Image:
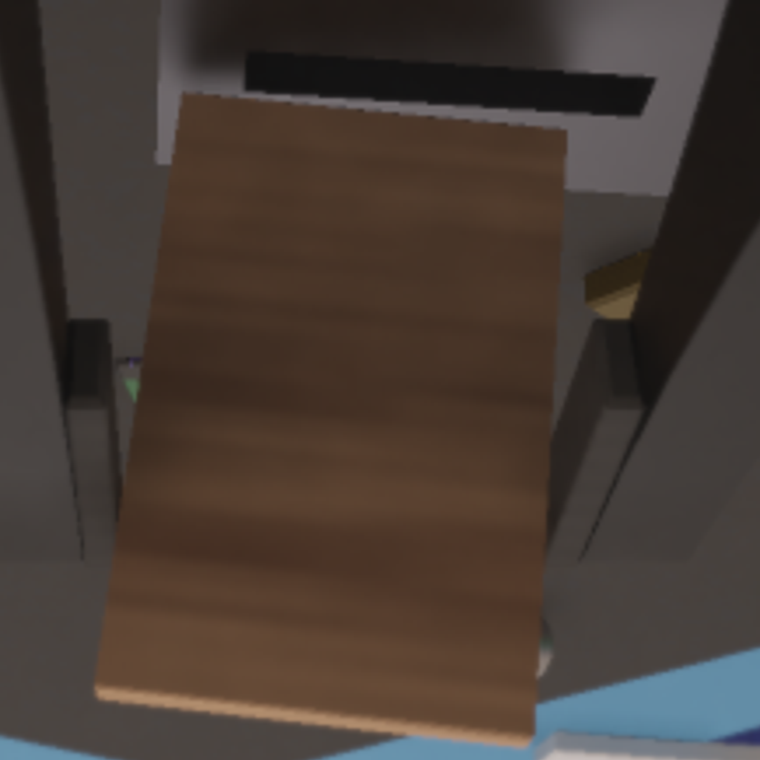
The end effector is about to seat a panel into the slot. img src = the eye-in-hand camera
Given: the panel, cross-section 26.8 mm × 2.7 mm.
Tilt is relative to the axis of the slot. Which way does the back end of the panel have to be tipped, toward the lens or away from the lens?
Toward the lens
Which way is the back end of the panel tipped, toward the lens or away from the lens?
Away from the lens
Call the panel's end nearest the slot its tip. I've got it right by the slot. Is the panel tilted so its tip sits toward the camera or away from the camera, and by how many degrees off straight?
Tip toward the camera, 4°
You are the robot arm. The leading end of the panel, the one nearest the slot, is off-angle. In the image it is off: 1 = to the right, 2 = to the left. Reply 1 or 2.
1
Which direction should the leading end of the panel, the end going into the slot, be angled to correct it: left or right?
left
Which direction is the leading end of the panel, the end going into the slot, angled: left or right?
right
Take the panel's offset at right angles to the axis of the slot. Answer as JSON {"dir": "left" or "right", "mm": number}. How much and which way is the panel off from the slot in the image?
{"dir": "left", "mm": 5.2}
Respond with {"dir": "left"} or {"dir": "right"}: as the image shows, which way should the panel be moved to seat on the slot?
{"dir": "right"}
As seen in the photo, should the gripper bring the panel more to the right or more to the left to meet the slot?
It should bring it more to the right.
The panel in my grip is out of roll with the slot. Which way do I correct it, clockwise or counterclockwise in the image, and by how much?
Clockwise, by 2°.
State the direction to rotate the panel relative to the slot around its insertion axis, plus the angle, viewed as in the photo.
clockwise, 2°
